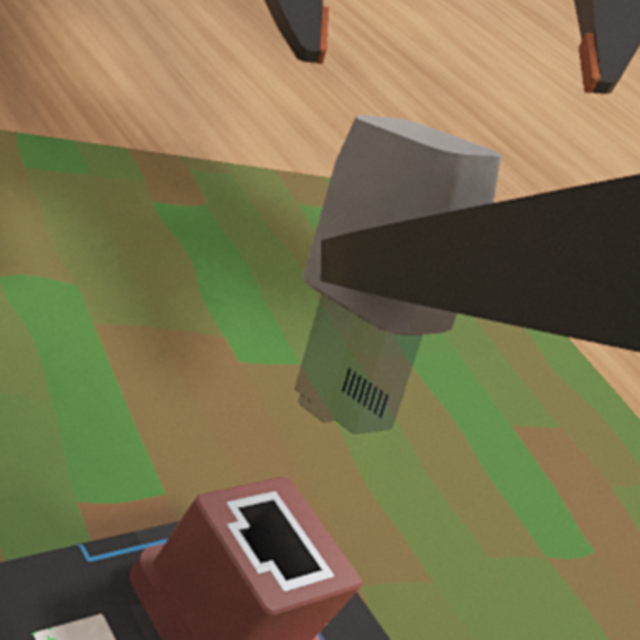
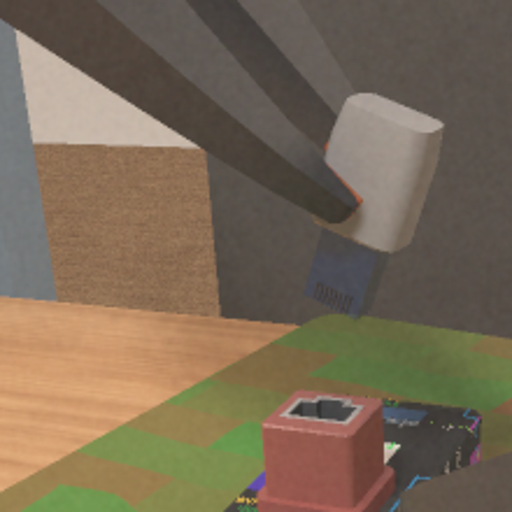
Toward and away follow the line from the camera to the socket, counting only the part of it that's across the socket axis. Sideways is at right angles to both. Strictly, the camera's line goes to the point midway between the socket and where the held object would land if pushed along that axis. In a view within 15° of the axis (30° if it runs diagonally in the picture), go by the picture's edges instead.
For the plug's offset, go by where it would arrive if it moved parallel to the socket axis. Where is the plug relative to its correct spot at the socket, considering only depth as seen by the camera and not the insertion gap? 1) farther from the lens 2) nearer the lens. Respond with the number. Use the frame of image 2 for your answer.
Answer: 2
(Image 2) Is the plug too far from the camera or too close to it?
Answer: Too close to the camera, by 1.6 mm.
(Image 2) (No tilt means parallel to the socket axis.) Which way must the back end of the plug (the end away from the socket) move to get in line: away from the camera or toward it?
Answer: Away from the camera
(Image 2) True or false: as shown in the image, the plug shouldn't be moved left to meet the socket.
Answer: False
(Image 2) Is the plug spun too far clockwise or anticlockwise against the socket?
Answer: clockwise
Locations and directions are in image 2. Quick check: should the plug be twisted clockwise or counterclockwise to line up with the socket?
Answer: counterclockwise
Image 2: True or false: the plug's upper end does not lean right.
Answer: false
